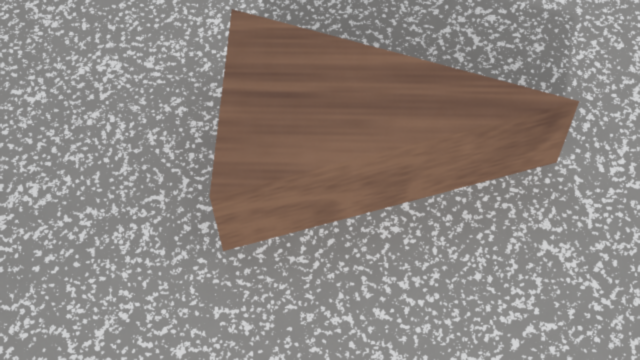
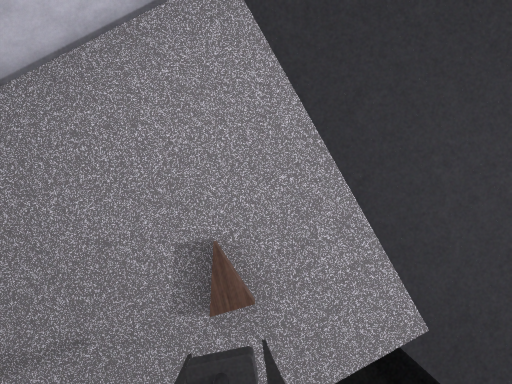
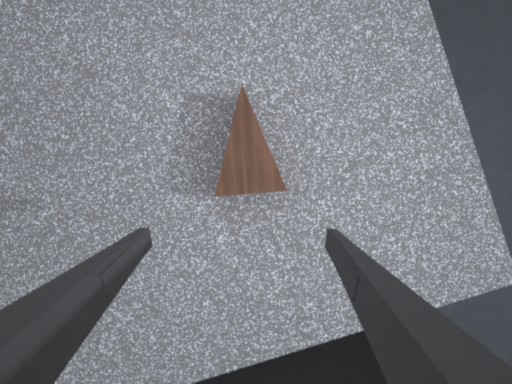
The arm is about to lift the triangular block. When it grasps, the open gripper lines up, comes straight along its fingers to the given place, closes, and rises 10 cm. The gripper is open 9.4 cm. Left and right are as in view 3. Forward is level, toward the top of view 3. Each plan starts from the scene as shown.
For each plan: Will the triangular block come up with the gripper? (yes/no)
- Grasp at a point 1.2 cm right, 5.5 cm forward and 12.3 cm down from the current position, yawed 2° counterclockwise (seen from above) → yes
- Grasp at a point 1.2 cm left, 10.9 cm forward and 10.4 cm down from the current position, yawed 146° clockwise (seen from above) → no
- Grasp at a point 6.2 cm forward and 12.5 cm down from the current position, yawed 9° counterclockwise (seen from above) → yes
